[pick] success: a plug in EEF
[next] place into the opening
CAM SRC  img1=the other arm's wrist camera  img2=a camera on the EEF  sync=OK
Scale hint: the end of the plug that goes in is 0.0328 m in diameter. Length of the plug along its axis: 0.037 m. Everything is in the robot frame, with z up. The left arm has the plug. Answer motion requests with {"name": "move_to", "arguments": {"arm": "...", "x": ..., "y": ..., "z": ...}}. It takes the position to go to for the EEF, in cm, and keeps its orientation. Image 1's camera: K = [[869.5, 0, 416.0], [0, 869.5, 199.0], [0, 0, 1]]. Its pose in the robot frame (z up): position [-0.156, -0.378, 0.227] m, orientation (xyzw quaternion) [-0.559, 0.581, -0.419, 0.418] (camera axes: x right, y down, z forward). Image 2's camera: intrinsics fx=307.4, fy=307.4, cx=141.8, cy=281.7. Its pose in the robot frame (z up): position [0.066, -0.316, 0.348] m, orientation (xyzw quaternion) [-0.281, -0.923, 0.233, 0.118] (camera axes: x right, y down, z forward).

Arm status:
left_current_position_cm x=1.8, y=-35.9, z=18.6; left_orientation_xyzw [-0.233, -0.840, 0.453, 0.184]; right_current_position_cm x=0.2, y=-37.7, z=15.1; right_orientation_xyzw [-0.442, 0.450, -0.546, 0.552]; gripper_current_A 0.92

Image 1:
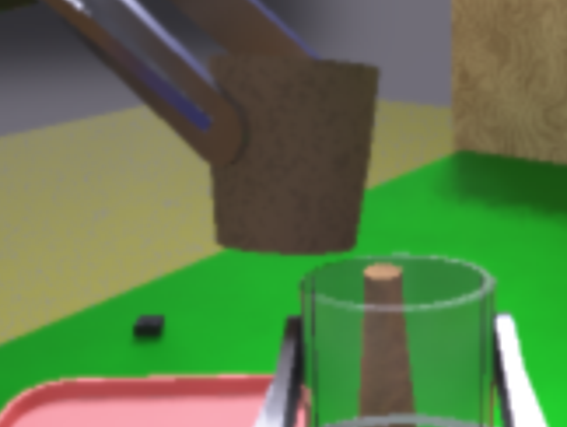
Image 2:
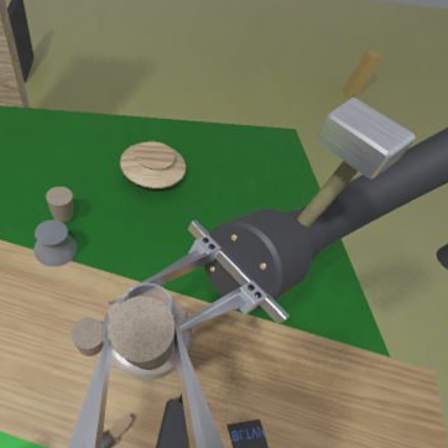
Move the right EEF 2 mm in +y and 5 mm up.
{"name": "move_to", "arguments": {"arm": "right", "x": 0.2, "y": -37.5, "z": 15.6}}
